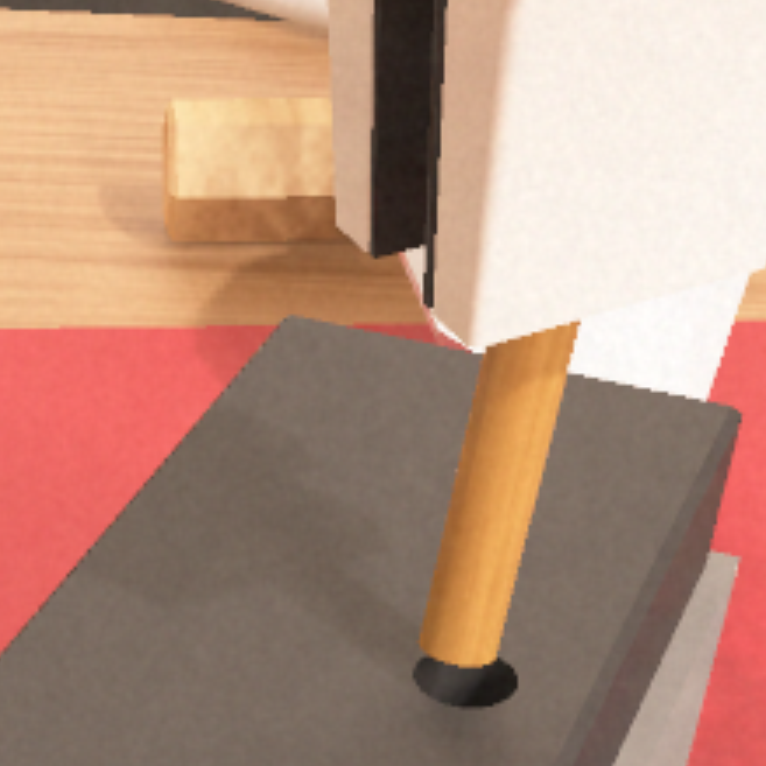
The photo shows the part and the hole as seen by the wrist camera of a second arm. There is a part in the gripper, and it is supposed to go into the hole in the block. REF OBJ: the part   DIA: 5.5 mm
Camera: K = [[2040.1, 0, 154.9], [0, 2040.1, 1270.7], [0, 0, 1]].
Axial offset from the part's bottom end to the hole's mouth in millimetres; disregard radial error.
2.6 mm

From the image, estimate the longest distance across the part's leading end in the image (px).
78 px

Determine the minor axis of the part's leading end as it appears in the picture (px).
31 px

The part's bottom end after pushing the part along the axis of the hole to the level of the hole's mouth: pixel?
(452, 680)

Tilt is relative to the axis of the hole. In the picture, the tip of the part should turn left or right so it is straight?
right

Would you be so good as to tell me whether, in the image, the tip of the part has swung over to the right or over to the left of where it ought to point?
It has swung 5° over to the left.

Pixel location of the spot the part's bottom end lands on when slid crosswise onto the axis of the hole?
(470, 645)

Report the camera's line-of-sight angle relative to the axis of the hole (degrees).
57°

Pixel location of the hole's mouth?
(465, 677)

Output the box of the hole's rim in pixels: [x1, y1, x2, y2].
[413, 648, 518, 708]

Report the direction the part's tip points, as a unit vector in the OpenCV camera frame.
[-0.13, 0.75, 0.65]

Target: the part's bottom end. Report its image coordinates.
(457, 648)

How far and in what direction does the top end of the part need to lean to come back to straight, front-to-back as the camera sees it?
9° toward the camera

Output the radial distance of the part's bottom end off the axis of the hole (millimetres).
1.1 mm
